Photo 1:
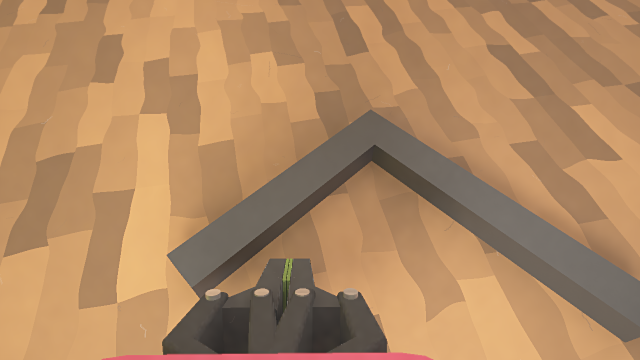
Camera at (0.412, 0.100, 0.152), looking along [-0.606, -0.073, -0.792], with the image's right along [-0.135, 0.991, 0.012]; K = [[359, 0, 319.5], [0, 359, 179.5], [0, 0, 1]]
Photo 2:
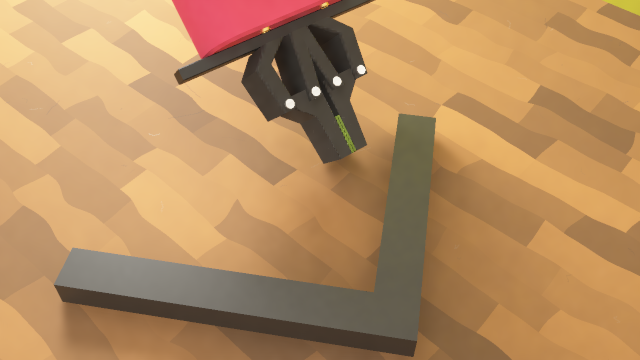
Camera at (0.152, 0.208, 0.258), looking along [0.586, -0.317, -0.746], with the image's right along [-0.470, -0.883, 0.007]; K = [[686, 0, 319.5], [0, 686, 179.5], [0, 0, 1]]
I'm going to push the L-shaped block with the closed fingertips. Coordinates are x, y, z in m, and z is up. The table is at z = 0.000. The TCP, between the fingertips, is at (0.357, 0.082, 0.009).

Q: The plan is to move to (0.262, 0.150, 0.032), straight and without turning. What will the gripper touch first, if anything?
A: Nothing

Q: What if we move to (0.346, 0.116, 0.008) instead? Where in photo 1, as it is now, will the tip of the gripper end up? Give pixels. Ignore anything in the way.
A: (374, 268)

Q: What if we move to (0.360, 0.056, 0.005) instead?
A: (228, 282)
